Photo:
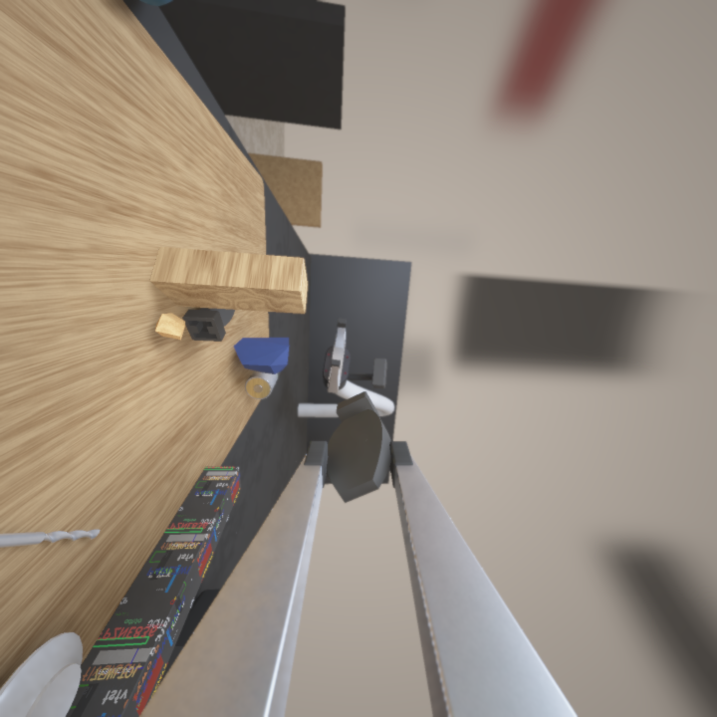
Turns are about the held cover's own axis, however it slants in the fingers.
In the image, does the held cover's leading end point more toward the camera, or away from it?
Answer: away
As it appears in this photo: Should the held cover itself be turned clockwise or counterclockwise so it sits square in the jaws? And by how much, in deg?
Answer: 27° clockwise
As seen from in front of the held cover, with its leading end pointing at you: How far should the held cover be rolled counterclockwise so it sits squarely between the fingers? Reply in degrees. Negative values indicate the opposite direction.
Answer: 27
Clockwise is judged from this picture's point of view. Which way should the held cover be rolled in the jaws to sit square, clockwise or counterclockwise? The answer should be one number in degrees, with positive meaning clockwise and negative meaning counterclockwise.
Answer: 27
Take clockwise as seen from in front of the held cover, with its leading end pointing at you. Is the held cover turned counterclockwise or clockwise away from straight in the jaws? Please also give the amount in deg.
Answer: 27° clockwise
